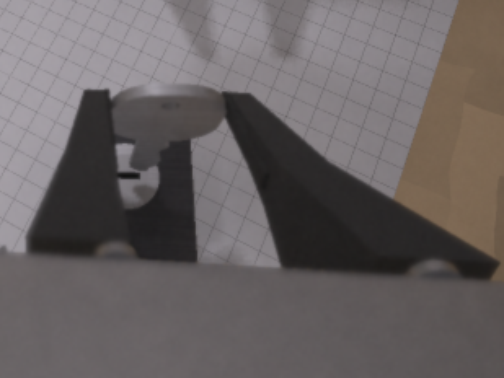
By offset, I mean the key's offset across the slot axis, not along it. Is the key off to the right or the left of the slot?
It's off to the right.
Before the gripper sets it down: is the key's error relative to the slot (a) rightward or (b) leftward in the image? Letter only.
a
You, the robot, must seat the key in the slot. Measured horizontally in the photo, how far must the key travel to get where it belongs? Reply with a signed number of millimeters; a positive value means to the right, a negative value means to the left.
-3.7 mm
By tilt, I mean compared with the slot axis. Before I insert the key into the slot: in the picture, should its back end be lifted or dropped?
Dropped
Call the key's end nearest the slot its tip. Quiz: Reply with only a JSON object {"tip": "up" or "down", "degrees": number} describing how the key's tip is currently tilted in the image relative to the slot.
{"tip": "down", "degrees": 9}
